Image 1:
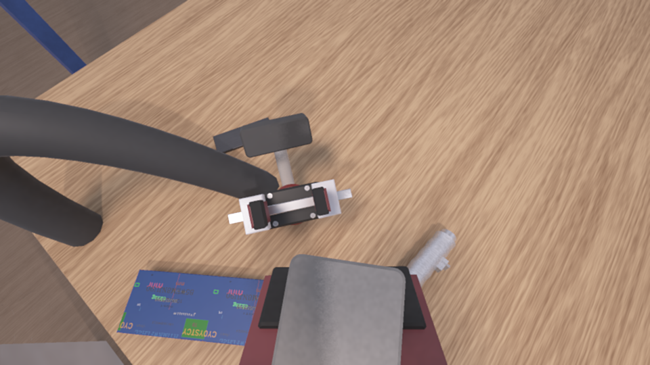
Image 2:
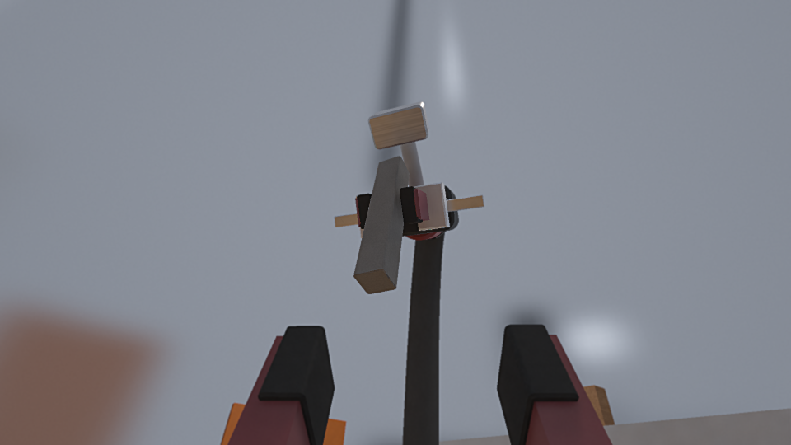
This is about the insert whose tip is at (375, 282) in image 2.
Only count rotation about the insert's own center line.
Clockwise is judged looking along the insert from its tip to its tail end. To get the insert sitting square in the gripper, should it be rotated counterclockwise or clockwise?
Clockwise
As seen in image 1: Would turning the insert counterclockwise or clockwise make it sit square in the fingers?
Counterclockwise
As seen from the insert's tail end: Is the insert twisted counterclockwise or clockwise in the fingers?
Clockwise
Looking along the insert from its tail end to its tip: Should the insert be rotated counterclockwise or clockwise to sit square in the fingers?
Counterclockwise
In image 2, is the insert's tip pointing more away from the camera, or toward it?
Toward
